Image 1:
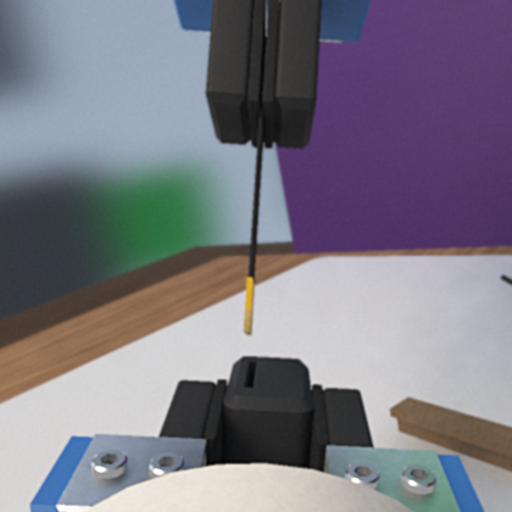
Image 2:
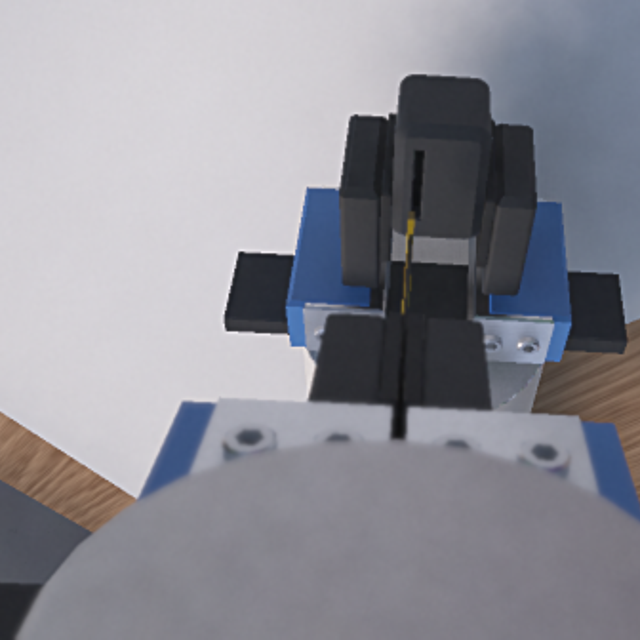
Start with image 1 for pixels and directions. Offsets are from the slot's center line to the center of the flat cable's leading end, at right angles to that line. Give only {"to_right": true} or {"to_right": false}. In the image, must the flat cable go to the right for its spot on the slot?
{"to_right": true}

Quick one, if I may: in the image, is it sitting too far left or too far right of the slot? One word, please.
left

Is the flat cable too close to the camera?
Yes.

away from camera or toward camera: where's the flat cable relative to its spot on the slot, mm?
toward camera, 6.6 mm

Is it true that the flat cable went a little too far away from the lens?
No

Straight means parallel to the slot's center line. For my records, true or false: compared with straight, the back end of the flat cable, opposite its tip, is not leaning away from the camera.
False

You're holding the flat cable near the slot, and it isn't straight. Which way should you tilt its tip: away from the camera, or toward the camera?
away

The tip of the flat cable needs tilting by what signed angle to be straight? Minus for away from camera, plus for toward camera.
-19°
